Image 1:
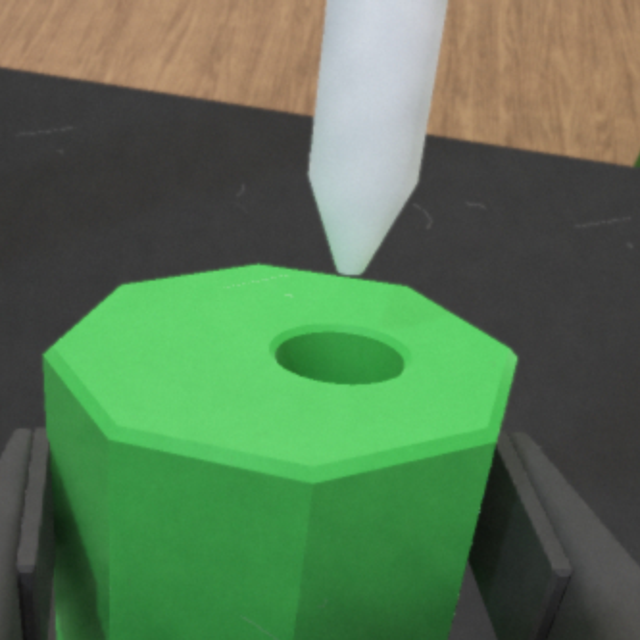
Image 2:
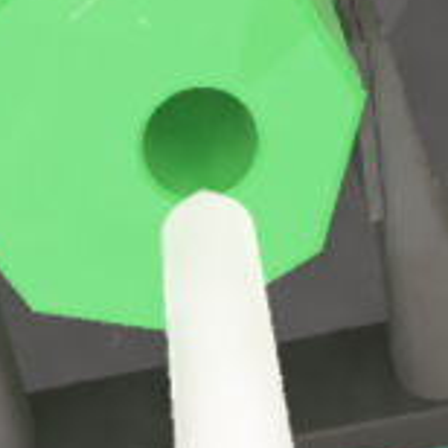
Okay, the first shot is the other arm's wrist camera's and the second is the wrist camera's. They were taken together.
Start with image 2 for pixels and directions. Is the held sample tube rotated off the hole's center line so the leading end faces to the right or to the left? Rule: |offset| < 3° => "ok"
ok
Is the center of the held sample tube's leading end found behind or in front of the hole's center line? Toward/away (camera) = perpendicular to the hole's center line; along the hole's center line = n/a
Behind
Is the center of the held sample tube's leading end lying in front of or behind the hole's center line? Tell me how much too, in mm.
Behind, 2 mm
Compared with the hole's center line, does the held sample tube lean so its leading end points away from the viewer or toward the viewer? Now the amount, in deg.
0°
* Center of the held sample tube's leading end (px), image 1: (350, 270)
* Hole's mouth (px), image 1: (340, 352)
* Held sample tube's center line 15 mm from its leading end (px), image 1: (377, 67)
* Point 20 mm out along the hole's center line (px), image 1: (373, 105)
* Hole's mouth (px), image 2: (200, 146)
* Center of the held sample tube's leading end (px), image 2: (203, 201)
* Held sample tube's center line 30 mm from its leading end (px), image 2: (224, 375)
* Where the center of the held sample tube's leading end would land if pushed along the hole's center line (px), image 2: (198, 164)
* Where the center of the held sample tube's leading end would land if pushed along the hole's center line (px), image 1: (337, 360)
